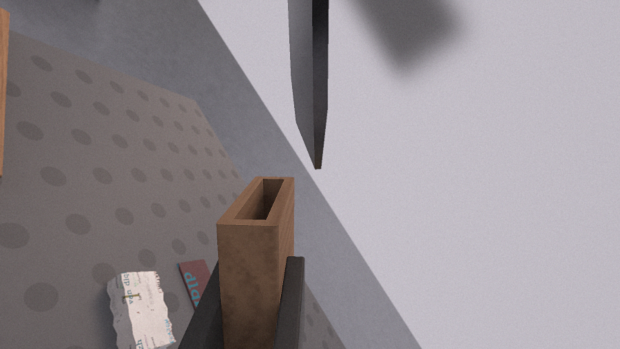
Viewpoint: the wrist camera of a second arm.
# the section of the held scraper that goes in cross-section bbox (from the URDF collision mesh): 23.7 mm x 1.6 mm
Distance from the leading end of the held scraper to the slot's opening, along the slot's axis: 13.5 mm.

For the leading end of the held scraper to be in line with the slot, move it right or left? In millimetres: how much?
7.5 mm left
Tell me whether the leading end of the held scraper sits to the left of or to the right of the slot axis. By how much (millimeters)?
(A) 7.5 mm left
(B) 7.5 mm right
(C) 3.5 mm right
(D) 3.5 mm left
B
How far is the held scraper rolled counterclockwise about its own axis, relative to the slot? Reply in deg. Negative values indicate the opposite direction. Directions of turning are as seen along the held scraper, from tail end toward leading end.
11.0
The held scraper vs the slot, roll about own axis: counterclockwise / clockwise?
Counterclockwise
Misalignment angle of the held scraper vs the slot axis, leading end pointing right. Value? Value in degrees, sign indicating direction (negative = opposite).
2.9
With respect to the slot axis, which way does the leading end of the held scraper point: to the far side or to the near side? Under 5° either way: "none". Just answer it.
Far side
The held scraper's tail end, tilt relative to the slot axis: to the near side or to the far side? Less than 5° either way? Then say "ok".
Near side
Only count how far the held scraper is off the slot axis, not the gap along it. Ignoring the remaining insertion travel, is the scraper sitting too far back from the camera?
No.
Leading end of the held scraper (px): (306, 141)
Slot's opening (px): (264, 195)
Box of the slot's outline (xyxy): [233, 178, 284, 220]
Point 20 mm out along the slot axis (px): (262, 97)
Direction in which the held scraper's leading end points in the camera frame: [0.02, 0.89, 0.45]
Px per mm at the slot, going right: 4.8
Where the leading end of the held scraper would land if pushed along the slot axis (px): (305, 222)
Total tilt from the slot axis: 13.3°
